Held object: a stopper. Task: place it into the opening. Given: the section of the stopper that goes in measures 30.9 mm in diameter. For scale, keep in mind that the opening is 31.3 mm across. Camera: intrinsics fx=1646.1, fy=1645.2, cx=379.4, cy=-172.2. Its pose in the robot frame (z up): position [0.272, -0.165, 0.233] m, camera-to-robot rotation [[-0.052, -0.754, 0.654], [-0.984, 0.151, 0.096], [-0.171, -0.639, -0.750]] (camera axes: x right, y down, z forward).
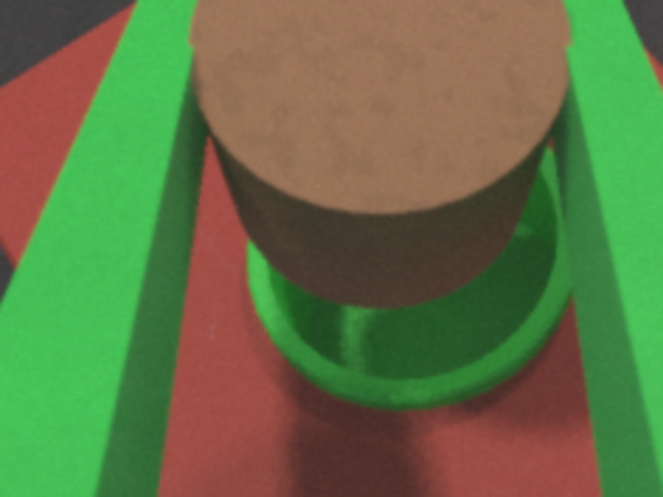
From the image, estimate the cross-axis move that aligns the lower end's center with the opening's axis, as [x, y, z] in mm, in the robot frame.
[2.6, 0.0, 0.0]

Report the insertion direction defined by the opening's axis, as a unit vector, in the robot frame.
[0.00, 0.00, -1.00]

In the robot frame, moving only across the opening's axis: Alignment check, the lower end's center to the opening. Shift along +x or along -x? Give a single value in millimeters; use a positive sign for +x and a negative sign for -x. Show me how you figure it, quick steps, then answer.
Move right ≈ 0.6 mm, along [0.24, -0.97, 0.00]
Move to the far side ≈ 2.5 mm, along [0.97, 0.24, 0.00]
x: 0.6 × 0.24 + 2.5 × 0.97 = 2.6 mm
So: +2.6

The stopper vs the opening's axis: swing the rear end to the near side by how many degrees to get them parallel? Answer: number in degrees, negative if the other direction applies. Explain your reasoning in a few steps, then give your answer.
Lower end at (379, 167)
20 mm back along its center line: (379, 55)
If it were straight, that would be at (340, 55)
The difference has a component of 11.3 px to the near side
At about 9.62 px/mm, that's 11.3 / 9.62 = 1.2 mm
Its rear end leans asin(1.2 / 20) = 3° that way, so its lower end points to the far side
So: -3

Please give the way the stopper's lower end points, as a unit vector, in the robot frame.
[0.02, 0.17, -0.99]

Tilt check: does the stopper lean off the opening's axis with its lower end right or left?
left

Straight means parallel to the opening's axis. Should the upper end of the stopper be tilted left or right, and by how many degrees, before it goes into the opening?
Left, 9 degrees

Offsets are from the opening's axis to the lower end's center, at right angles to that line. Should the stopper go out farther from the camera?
Yes

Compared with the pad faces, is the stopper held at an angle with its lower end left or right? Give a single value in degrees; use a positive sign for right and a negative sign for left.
0

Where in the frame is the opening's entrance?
(410, 235)

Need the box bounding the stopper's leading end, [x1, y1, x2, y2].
[232, 41, 528, 308]

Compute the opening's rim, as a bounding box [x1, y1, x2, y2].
[267, 106, 557, 379]

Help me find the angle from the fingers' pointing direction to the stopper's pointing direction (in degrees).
65

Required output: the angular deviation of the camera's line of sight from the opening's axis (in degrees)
28

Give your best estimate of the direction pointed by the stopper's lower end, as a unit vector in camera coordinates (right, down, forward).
[0.00, 0.64, 0.77]

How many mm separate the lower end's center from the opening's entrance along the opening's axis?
19.8 mm

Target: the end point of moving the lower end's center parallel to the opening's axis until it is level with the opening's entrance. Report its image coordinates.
(412, 258)

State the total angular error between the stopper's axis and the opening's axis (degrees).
10
